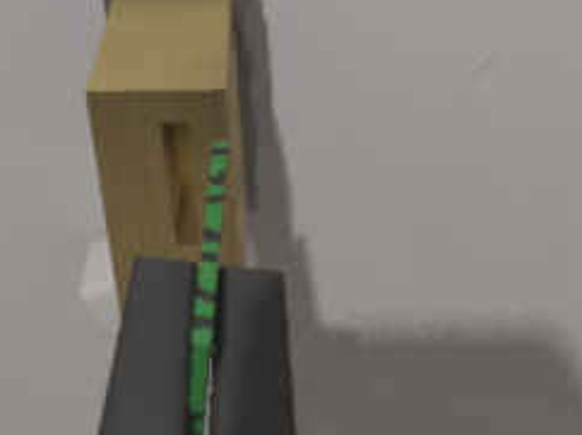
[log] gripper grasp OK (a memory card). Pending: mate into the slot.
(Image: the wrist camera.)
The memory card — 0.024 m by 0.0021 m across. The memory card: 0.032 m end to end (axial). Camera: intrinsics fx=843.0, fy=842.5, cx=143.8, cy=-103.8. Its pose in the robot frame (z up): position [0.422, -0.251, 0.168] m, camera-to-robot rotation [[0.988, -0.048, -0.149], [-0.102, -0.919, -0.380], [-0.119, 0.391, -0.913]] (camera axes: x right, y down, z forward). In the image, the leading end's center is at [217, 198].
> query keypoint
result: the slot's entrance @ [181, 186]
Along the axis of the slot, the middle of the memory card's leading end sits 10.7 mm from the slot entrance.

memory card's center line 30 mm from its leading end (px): [198, 390]
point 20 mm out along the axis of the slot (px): [170, 281]
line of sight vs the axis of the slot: 42.2 degrees
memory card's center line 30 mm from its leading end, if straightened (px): [207, 377]
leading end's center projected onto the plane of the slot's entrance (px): [219, 152]
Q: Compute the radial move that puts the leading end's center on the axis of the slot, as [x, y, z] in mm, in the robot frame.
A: [-7.0, -7.1, 0.0]
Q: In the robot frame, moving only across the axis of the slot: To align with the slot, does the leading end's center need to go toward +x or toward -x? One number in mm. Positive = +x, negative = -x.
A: -7
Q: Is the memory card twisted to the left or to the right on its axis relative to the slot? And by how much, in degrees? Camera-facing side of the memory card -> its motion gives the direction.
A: right, 6.9 degrees
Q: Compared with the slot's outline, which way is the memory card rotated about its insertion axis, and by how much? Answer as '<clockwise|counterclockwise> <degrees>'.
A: clockwise 6.9
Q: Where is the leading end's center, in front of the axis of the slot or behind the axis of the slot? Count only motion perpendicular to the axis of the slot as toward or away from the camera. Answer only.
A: in front
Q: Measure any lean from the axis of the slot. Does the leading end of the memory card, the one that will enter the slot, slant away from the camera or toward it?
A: toward
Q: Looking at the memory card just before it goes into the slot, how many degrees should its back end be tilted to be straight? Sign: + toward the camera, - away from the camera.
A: +5.1°
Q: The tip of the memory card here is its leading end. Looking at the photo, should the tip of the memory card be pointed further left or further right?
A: It should be pointed further left.
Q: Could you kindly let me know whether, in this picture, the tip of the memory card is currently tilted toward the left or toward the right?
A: The tip is tilted toward the right.
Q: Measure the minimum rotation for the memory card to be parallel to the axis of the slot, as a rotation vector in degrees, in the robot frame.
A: [-5, 2, 0]
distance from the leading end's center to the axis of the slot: 10 mm
